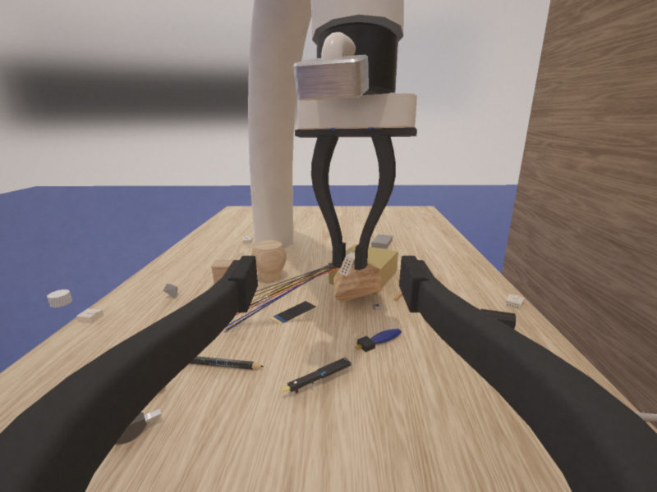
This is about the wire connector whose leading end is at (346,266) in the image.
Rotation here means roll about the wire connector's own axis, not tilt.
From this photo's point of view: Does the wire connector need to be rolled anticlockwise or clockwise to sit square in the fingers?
anticlockwise
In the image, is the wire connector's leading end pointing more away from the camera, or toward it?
toward
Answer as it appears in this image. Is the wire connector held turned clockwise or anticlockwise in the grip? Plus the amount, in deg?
clockwise, 20°
